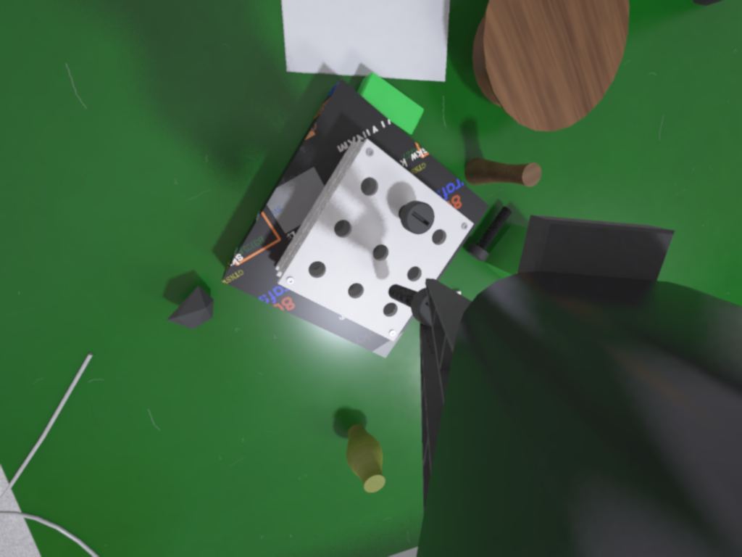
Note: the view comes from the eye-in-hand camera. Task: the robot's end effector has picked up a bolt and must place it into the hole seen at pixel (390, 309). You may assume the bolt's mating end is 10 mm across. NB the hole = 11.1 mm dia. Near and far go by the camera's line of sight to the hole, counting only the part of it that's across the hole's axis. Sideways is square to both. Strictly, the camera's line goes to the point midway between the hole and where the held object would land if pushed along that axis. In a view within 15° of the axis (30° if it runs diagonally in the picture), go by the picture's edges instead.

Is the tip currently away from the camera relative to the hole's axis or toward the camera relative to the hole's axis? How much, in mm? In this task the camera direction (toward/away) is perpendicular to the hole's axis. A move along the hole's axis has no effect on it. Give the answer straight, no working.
toward, 17.0 mm

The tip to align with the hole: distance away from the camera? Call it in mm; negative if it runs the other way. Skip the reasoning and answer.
17.0

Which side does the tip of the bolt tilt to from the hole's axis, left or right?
left

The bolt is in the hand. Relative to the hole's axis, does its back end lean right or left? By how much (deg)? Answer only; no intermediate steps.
right, 9°

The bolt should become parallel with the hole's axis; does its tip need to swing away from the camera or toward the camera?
toward

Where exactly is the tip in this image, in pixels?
[394, 291]

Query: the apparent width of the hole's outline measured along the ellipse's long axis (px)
16 px

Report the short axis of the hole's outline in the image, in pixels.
14 px

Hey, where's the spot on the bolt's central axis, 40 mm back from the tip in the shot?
[425, 304]

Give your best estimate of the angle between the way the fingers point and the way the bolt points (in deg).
21°

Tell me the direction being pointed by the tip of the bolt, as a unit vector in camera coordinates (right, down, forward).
[-0.33, -0.13, 0.94]

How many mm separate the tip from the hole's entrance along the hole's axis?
14.9 mm

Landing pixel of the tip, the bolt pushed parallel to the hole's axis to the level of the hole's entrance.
[386, 283]

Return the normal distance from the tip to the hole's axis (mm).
19.9 mm
